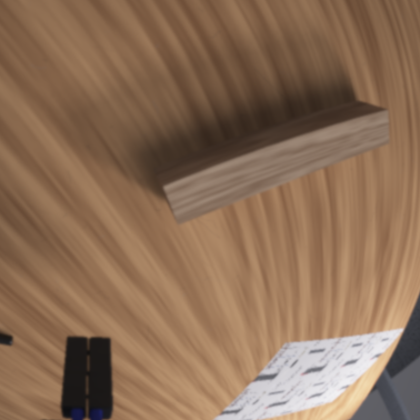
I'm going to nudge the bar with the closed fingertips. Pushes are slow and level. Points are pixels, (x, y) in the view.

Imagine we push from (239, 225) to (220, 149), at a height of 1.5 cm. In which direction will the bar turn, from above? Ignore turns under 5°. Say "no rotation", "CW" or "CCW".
CW

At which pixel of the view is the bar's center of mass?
(290, 148)

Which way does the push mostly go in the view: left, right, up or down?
up
